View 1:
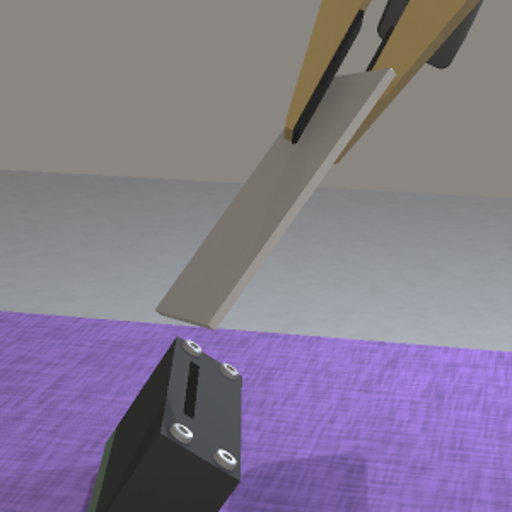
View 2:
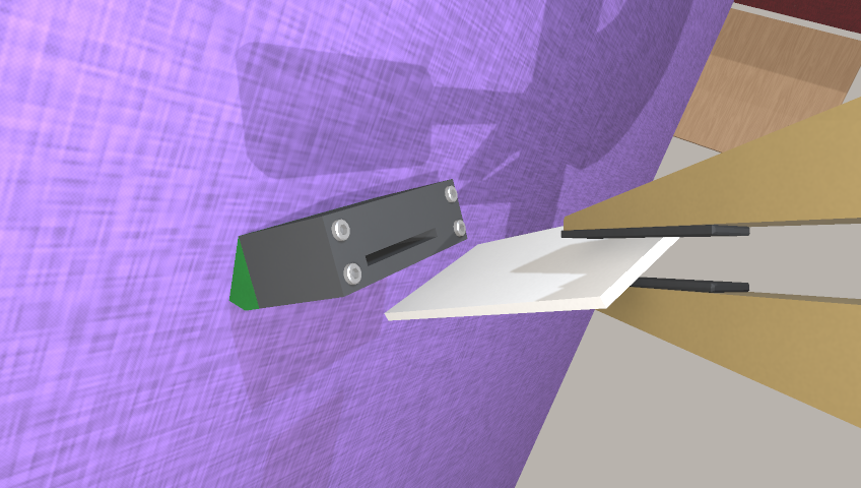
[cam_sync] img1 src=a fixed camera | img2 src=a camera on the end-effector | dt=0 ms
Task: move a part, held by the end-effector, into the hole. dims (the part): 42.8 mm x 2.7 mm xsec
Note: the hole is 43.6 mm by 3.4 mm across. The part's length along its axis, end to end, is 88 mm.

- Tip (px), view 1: x=183, y=320
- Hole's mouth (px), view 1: x=191, y=388
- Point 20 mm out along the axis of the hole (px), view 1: x=229, y=333
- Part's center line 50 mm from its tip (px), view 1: x=281, y=181
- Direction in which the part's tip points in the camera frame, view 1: [-0.57, 0.82, -0.04]
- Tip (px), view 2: x=435, y=280
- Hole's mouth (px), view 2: x=404, y=245
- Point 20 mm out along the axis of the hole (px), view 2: x=453, y=236
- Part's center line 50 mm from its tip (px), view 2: x=539, y=265
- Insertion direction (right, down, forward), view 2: [-0.82, 0.15, 0.55]
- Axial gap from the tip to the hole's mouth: 13.8 mm
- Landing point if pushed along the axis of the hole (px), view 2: x=400, y=285
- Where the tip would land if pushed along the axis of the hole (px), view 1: x=158, y=357

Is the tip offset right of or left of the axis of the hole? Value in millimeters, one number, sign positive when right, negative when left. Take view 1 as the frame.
-13.1

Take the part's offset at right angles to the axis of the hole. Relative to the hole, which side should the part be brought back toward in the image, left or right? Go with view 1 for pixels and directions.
Right

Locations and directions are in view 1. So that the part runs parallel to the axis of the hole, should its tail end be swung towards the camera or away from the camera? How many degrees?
Towards, 24.2°

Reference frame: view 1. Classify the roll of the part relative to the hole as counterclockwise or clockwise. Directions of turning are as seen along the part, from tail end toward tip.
Counterclockwise

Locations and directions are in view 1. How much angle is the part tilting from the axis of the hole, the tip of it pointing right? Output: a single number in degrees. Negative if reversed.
-1.4

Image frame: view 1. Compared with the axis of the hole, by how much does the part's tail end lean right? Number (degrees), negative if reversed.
1.4

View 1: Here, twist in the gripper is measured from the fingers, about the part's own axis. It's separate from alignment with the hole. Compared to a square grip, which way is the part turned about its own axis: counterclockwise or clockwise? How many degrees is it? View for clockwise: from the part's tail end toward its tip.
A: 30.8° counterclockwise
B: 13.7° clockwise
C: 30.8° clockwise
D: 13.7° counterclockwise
A

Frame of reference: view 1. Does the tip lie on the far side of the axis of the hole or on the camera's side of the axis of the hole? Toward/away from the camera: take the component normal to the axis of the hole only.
Far side

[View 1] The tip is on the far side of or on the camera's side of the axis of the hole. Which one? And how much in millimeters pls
Far side, 5.8 mm

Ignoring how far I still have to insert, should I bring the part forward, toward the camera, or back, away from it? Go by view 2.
I should bring it back.

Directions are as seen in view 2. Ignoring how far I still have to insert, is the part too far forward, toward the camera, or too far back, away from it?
It's too far forward.
